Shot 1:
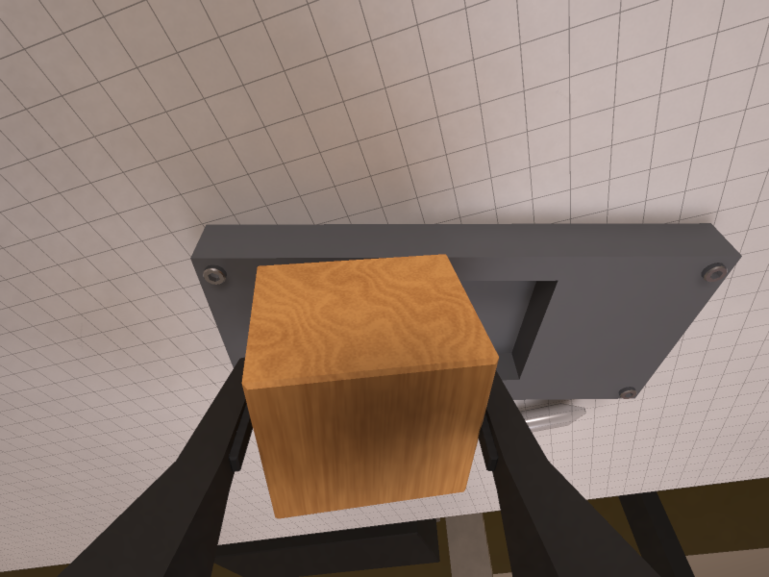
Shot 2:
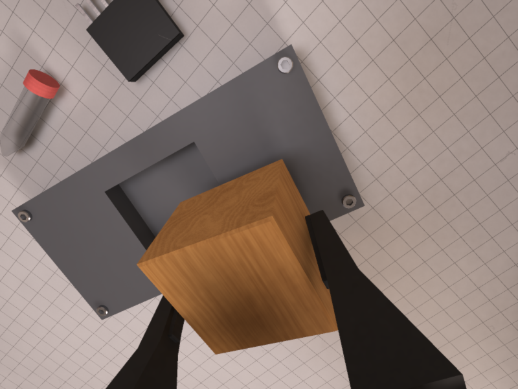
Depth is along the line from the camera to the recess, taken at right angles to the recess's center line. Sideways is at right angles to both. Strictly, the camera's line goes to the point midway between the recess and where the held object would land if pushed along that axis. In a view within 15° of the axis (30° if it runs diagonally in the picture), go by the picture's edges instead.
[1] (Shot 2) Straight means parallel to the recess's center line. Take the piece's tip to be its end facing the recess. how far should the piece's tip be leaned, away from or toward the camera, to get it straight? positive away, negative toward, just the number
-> +11°
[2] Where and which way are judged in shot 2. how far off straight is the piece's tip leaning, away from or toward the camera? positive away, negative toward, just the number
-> -11°
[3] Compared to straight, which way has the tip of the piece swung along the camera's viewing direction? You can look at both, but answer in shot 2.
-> Toward the camera
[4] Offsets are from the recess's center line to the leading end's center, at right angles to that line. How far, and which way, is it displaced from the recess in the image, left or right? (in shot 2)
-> 33.6 mm right
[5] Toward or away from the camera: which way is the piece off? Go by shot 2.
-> Toward the camera
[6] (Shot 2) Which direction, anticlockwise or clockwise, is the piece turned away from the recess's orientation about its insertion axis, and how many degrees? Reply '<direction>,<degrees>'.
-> clockwise,2
